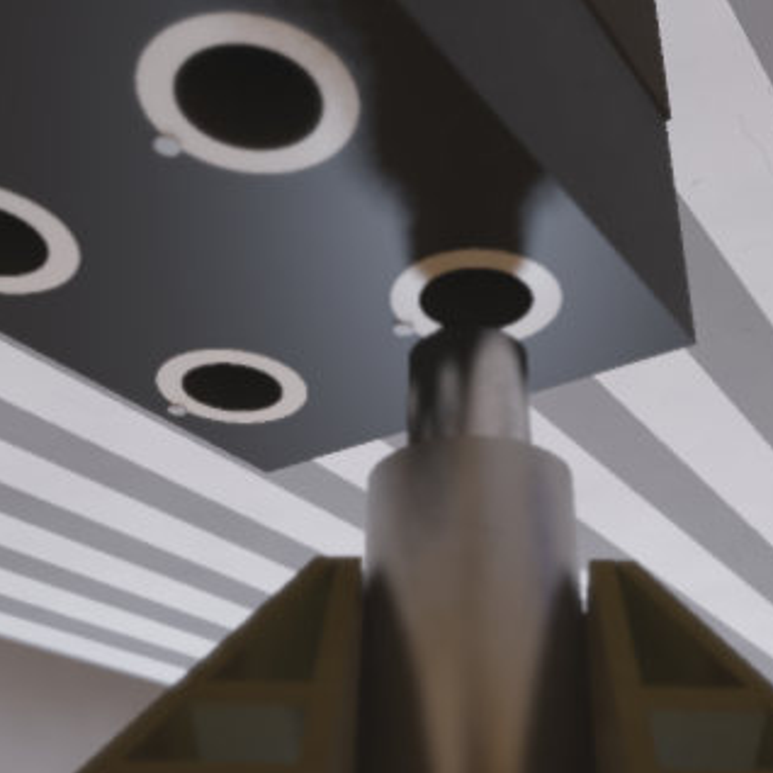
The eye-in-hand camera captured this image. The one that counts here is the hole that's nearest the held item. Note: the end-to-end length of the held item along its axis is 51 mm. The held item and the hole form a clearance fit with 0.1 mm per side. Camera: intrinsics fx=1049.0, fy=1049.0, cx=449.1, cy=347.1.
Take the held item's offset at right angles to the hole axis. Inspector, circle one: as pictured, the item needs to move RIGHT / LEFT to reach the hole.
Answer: Right
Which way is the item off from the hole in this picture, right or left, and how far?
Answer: Left, 1 mm
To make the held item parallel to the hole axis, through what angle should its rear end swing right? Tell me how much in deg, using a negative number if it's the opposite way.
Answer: -1
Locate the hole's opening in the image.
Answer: (475, 300)
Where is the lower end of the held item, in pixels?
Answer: (467, 344)
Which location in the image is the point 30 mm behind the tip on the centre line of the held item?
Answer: (473, 677)
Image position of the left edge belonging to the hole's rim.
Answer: (417, 301)
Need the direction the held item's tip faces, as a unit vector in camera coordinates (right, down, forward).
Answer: [-0.01, -0.84, 0.55]
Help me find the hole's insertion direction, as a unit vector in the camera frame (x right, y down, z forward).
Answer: [0.01, -0.85, 0.52]
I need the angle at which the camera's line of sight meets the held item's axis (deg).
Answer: 57 degrees
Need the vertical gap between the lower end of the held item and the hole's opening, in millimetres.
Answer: 5 mm
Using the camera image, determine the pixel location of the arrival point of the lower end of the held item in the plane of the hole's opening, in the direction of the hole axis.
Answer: (467, 299)
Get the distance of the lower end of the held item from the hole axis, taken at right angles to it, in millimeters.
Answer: 1 mm
